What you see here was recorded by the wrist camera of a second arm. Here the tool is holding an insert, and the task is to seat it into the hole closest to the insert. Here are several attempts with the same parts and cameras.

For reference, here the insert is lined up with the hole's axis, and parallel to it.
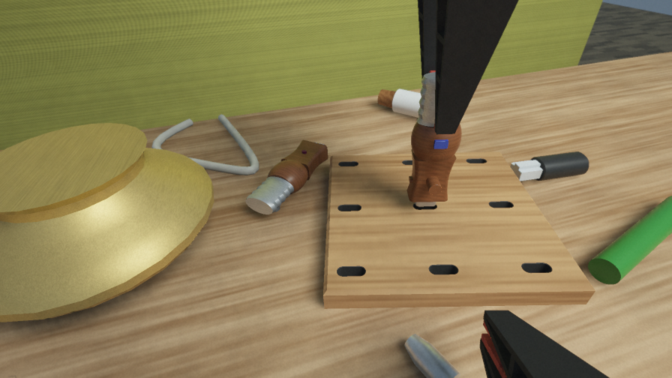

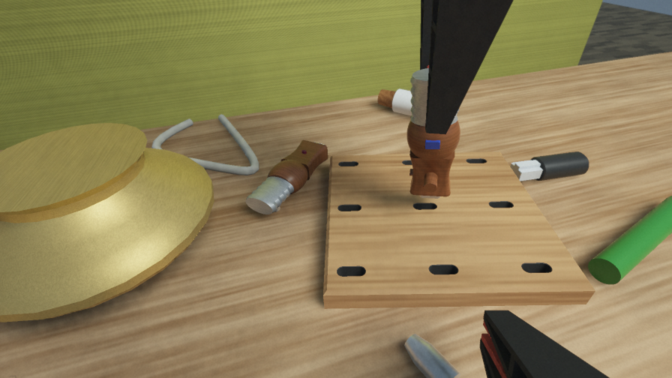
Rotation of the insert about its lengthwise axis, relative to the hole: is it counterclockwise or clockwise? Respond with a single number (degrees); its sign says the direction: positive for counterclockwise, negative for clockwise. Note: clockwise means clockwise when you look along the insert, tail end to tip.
-12.7
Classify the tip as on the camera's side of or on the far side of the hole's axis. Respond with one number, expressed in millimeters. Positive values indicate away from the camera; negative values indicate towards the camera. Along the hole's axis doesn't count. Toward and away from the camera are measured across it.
0
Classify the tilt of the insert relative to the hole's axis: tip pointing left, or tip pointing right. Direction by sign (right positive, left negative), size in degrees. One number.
4.1
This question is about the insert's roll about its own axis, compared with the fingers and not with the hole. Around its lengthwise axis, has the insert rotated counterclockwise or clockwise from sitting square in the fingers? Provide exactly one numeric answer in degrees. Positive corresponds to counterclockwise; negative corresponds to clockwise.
-8.2
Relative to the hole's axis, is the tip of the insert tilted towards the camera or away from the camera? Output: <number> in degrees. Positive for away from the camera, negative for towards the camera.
10.2
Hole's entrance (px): [425, 206]
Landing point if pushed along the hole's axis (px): [428, 206]

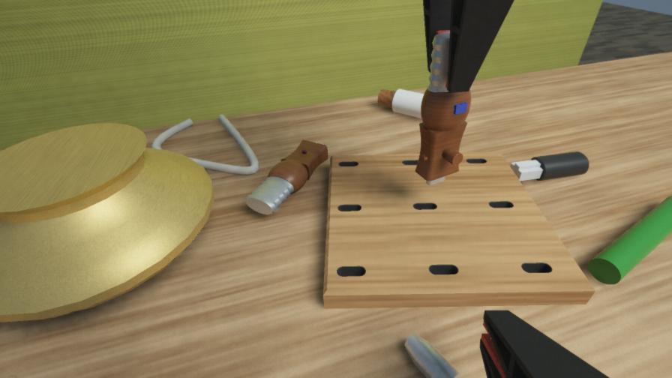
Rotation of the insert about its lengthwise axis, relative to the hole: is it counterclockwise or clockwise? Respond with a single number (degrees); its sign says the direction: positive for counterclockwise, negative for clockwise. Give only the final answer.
25.8
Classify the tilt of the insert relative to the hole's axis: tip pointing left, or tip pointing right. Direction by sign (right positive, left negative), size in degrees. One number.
1.7
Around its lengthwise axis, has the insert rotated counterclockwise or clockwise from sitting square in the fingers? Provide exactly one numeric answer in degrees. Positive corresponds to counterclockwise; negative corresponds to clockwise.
17.5
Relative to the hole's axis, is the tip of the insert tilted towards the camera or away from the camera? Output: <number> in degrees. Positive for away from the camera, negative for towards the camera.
-1.4
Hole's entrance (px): [425, 206]
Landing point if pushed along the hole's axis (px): [431, 207]
